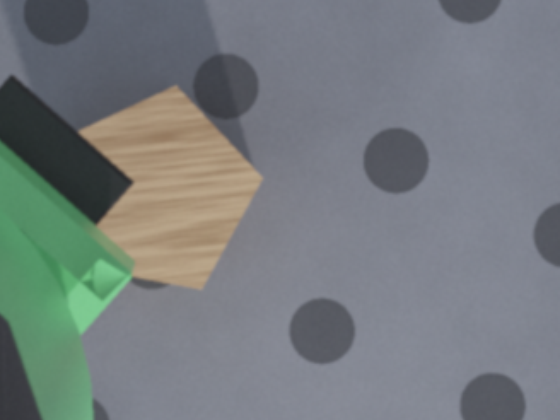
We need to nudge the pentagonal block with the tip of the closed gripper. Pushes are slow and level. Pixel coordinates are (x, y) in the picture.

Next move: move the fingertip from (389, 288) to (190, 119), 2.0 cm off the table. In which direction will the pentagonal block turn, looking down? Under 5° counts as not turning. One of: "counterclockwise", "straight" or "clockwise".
counterclockwise
